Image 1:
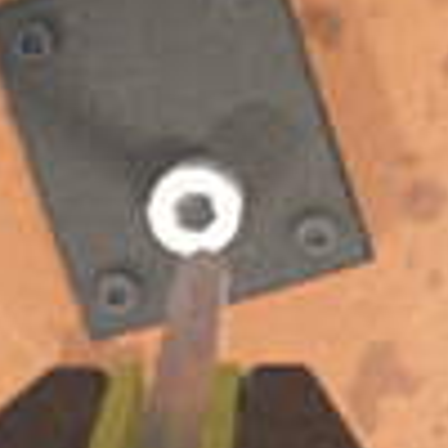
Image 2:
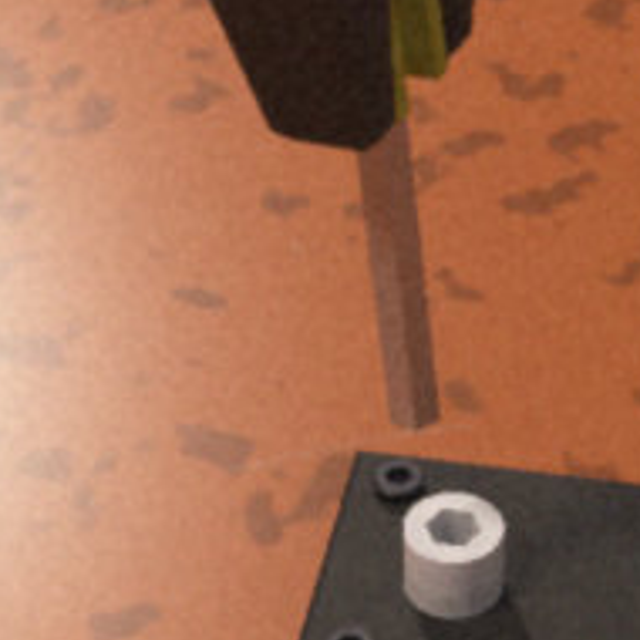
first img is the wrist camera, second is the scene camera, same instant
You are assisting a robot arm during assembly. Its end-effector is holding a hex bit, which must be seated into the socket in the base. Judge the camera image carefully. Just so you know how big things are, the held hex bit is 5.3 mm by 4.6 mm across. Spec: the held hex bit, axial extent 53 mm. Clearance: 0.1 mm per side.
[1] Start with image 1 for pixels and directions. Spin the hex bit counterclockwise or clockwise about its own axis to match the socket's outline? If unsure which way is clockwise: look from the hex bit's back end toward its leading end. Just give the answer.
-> Counterclockwise
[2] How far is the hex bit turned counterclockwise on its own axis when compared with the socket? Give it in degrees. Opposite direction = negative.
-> -15.6
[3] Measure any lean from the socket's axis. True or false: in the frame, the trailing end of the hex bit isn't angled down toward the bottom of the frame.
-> False
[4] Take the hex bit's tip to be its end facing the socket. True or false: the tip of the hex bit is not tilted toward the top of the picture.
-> False
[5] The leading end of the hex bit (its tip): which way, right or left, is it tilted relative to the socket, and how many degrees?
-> Left, 1.6°
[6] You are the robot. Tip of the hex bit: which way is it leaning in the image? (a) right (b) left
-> b
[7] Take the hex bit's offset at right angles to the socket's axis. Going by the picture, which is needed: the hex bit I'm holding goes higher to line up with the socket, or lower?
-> higher
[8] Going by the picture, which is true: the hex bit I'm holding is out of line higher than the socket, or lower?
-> lower
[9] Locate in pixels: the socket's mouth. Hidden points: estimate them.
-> (194,212)
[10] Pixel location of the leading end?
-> (203,268)
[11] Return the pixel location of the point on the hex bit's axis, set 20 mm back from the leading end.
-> (192,341)
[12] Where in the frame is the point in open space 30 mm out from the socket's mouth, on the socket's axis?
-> (165,279)
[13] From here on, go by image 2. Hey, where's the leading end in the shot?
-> (414,415)
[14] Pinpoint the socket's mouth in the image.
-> (453,527)
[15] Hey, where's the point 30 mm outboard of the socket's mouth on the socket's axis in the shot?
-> (452,280)
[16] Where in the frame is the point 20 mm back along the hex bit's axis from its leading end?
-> (394,241)
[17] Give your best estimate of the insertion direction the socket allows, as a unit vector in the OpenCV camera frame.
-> [0.00, 0.79, 0.61]
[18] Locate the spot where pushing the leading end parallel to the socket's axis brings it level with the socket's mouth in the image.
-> (416,531)
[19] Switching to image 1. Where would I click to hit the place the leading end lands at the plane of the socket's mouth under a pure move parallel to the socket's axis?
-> (214,236)
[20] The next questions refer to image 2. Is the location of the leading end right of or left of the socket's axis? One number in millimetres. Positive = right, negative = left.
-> -3
